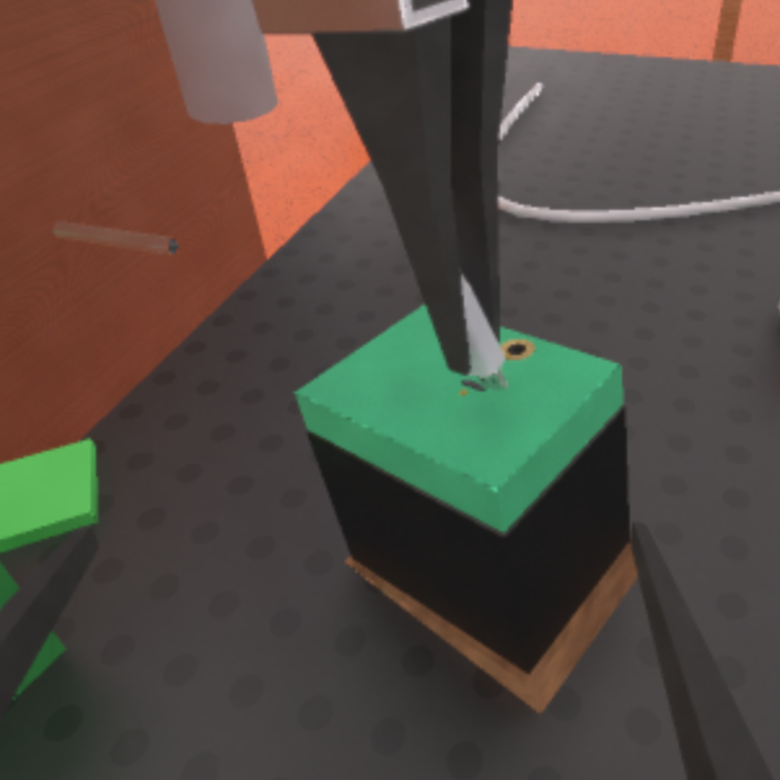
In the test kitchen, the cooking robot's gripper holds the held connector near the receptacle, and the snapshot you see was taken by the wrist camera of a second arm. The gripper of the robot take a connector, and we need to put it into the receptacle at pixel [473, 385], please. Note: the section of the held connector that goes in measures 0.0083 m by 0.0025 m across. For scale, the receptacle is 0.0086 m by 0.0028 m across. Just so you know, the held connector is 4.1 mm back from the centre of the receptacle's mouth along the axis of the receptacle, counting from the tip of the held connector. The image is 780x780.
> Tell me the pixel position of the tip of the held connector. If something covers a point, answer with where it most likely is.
x=495, y=386
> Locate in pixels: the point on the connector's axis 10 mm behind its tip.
x=480, y=357
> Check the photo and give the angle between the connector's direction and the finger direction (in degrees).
15.4
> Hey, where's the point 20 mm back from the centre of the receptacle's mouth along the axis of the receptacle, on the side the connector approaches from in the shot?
x=462, y=322
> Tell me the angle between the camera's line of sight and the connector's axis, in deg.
56.8
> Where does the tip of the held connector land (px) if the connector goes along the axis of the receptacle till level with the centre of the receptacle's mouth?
x=497, y=399
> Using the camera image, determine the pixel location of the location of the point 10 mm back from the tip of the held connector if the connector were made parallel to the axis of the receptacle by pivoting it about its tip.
x=490, y=355
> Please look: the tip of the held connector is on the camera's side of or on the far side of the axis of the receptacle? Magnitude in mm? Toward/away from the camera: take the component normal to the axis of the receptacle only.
8.0 mm to the camera's side
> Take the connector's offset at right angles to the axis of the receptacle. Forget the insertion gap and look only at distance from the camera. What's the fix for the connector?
Move it away from the camera.
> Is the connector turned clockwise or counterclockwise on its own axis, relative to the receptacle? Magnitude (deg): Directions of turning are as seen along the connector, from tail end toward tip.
Hard to tell from this view: probably between 4.0 deg clockwise and 30.0 deg counterclockwise. A closer look or another angle would help.
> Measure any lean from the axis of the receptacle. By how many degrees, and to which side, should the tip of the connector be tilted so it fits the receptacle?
15.3° to the left
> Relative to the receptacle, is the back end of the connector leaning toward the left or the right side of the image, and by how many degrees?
Toward the left side, 15.3 degrees
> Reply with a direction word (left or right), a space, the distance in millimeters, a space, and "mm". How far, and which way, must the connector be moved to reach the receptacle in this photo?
left 5.6 mm
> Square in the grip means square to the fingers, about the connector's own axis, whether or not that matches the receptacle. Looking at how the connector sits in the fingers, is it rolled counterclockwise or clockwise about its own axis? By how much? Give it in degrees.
Can't tell exactly from this view: probably between 26.0 deg clockwise and 8.0 deg counterclockwise. A closer look or another angle would help.
